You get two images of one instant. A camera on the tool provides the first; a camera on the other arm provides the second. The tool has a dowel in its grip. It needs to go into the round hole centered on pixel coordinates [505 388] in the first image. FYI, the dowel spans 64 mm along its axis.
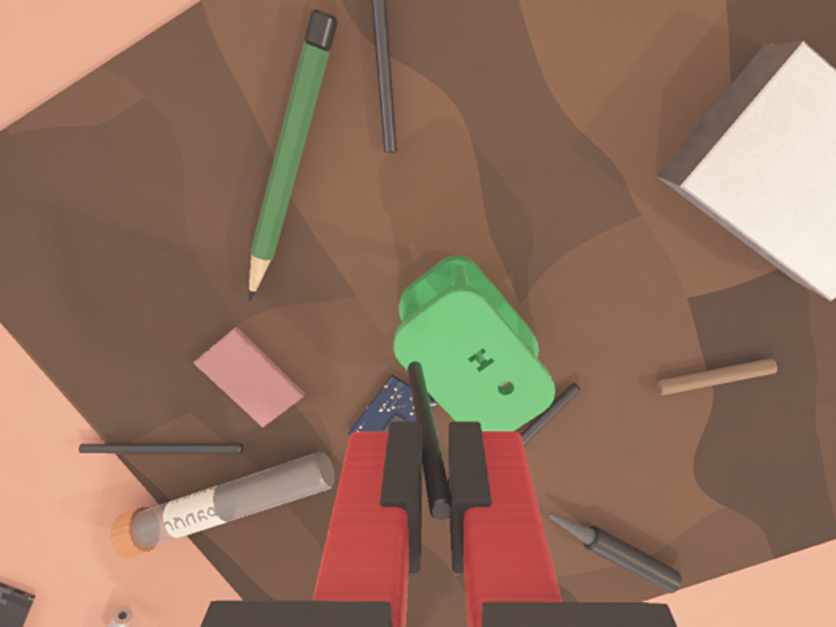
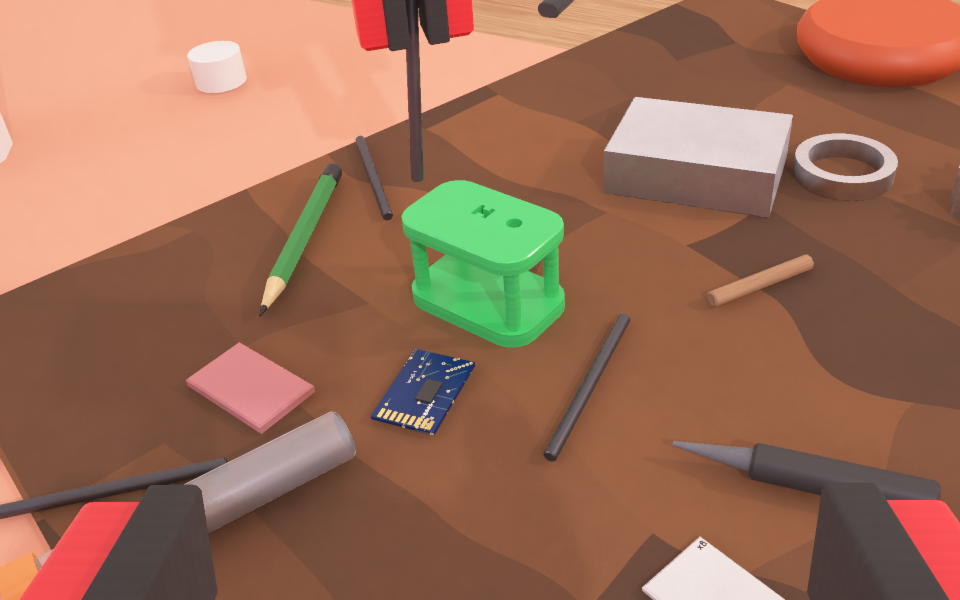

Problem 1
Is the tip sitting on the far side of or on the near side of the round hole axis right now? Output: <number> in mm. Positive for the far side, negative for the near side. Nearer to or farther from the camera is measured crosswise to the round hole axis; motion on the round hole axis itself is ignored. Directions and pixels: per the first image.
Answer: -16.9
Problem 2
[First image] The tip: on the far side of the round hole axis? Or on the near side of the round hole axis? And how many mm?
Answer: 16.9 mm to the near side
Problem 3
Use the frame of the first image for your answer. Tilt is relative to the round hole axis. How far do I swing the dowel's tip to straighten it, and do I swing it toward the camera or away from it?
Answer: 7°, toward the camera
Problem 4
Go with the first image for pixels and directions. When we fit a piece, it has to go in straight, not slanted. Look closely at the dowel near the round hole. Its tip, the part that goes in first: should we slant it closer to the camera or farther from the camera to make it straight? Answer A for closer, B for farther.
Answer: A
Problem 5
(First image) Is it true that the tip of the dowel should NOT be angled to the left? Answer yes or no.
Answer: yes
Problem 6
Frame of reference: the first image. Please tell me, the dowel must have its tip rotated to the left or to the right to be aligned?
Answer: To the right.
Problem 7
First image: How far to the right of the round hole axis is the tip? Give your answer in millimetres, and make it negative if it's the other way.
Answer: -25.4
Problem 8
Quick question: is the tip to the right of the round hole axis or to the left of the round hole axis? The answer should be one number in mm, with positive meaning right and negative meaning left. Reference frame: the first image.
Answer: -25.4
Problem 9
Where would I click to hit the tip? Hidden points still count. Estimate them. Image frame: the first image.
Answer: [414, 367]
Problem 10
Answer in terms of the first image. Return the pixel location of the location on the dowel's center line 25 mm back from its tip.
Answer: [422, 406]
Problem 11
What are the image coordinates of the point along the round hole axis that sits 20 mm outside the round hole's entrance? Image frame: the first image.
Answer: [514, 426]
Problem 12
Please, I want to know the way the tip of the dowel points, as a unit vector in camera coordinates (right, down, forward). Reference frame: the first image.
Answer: [-0.07, -0.27, 0.96]
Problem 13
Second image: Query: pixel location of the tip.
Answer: [417, 180]
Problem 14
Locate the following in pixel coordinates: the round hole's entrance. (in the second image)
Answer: [514, 223]
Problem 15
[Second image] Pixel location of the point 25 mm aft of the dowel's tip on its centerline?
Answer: [414, 102]
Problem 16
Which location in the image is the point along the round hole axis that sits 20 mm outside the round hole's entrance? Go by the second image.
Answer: [510, 167]
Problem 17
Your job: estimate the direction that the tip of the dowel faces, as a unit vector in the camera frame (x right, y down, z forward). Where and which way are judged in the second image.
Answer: [0.00, 0.86, 0.50]
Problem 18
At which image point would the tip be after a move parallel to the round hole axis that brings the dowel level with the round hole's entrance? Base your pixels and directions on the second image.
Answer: [421, 214]
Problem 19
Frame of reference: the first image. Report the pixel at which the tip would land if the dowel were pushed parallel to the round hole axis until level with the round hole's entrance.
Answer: [415, 346]
